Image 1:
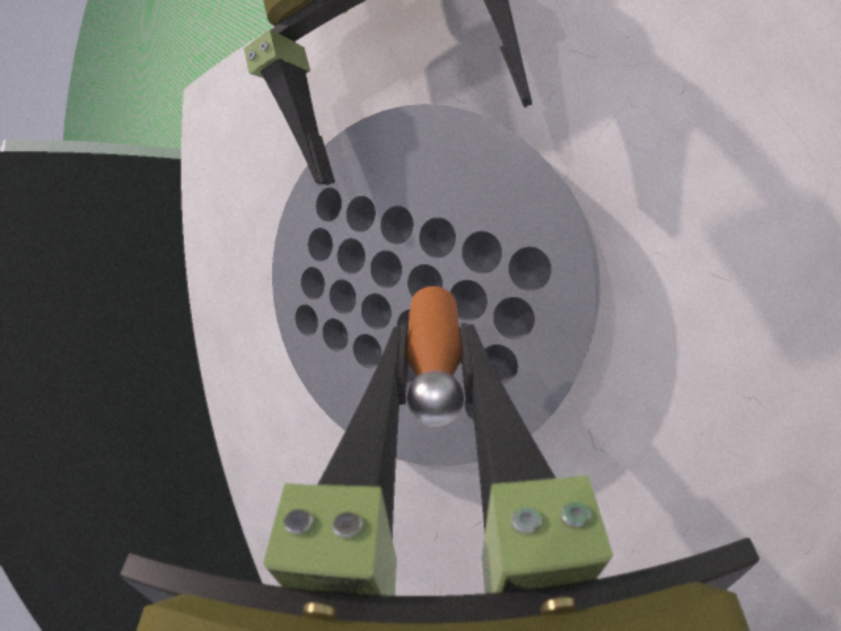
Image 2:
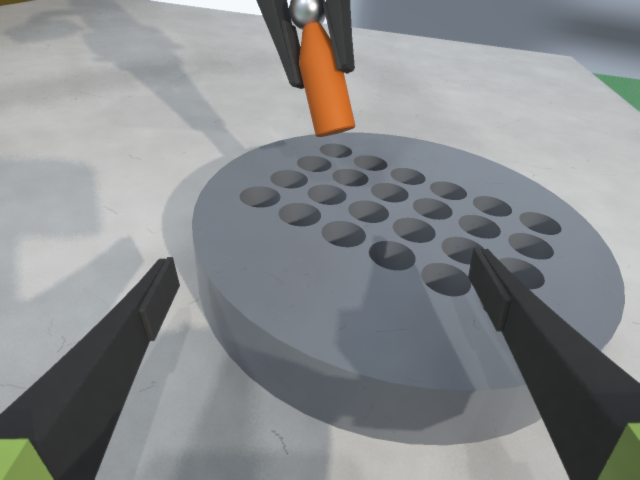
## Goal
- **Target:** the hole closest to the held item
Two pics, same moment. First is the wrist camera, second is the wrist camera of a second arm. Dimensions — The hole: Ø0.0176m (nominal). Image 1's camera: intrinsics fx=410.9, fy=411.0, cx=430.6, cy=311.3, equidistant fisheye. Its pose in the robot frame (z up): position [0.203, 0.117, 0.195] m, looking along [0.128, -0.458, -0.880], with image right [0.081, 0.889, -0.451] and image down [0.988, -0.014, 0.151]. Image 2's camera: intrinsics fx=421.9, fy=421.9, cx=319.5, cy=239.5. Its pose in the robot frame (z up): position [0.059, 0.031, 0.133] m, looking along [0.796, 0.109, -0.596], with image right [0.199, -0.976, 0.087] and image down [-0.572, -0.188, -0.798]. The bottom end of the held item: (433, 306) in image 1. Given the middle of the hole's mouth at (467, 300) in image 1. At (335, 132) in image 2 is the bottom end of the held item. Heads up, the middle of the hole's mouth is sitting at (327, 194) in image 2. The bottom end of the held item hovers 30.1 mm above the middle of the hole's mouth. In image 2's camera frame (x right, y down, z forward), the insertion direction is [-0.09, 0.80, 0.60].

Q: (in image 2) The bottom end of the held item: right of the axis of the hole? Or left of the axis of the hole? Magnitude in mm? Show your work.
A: Leading end at (335, 132), hole at (327, 194)
Gap along the axis ≈ 30.1 mm
Pushed straight in, it lands at (328, 196)
Its miss has a component of 1.4 px right
Scale that way ≈ 2.25 px/mm
Offset = 1.4 / 2.25 = 0.6 mm
Answer: right, 0.6 mm
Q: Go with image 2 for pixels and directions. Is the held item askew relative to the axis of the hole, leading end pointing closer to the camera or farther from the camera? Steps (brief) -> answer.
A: If it were straight, the held item would be seen about 68° from end-on
It's seen about 96° from end-on
Its back end leans 96 - 68 = 28° farther from the camera, so its leading end points closer to the camera
Answer: closer
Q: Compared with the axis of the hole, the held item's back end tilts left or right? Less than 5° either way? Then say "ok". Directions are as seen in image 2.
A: left
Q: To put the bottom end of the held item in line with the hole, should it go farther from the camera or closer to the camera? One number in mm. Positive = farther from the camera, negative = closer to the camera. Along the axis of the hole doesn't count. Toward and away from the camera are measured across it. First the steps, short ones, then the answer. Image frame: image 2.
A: Image 2: leading end at (335, 132), hole at (327, 194)
Image 1: leading end at (433, 306), hole at (467, 300)
Let g be the gap along the axis, d the offset away from image 2's camera, and s the offset to the right in image 2
s ≈ 0.6 mm
In image 2 it looks 25.0 mm out along the axis: 0.86 g + 0.51 d = 25.0
In image 1 it looks -1.9 mm across the axis (down is positive): 0.99 d - 0.15 s = -1.9
Solving: g = 30.2 mm, d = -1.8 mm
Answer: 1.8
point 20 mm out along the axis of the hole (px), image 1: (447, 307)
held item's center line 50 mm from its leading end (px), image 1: (435, 405)
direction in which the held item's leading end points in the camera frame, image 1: [-0.01, -0.51, 0.86]
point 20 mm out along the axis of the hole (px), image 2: (331, 153)
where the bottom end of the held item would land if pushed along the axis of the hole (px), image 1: (465, 296)
